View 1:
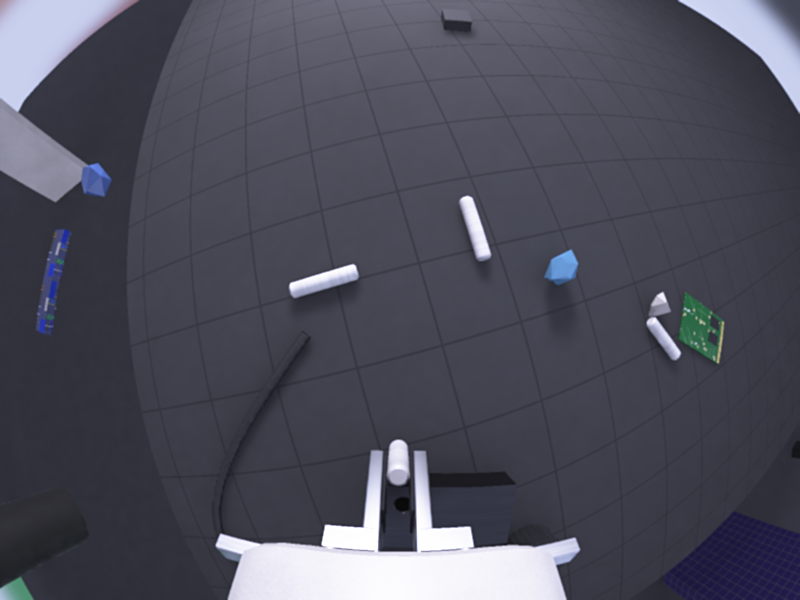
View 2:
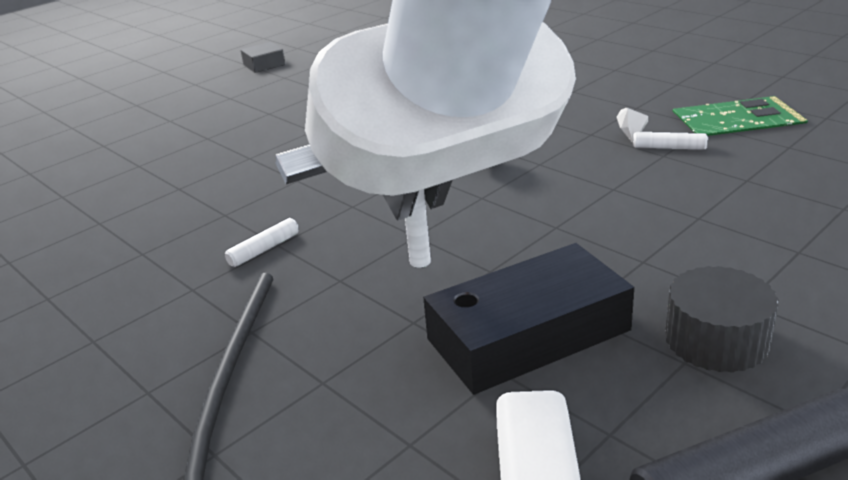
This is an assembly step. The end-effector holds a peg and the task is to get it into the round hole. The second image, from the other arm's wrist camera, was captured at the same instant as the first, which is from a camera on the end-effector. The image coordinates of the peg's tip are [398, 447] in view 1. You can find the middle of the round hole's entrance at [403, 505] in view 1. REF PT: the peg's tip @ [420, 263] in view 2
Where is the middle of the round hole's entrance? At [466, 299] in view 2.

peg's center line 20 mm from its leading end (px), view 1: [398, 460]
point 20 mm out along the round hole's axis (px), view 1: [403, 523]
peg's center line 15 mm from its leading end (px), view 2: [417, 233]
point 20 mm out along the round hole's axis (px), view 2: [463, 257]
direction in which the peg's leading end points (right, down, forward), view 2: [0.08, 0.85, 0.52]
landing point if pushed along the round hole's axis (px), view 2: [420, 264]
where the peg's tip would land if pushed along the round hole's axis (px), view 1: [398, 447]
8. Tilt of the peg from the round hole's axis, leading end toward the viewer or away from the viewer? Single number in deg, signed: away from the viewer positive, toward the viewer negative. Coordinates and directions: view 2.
0
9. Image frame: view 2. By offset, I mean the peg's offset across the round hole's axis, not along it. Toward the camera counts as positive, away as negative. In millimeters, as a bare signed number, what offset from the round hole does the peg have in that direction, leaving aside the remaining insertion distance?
-28.0
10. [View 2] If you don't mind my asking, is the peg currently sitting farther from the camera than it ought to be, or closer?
farther
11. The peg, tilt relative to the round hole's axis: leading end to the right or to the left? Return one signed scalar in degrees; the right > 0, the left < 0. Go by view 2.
0
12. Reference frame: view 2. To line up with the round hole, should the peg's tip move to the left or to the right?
right
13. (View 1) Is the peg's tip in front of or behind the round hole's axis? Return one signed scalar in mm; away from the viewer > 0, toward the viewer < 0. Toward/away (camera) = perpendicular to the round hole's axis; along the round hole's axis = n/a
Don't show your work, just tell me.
-32.9
